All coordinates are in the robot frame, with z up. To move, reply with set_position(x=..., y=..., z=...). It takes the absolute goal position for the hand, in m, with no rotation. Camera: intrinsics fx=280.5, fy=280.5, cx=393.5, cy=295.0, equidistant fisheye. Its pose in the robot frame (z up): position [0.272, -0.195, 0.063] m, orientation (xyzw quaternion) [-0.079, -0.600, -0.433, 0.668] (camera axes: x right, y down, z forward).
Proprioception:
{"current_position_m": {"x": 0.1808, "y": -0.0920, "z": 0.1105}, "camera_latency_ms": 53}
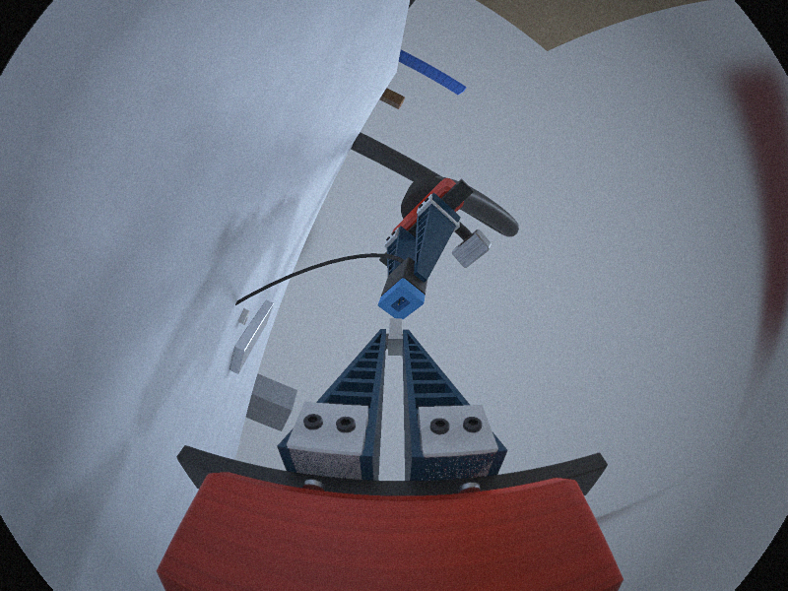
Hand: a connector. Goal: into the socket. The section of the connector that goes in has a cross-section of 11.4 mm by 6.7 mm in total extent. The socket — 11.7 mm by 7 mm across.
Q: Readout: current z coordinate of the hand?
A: 0.1105 m
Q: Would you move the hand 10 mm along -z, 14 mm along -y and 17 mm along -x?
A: set_position(x=0.1638, y=-0.1060, z=0.1005)
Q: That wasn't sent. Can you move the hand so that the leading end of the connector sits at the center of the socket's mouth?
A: set_position(x=0.1593, y=-0.0884, z=0.1136)
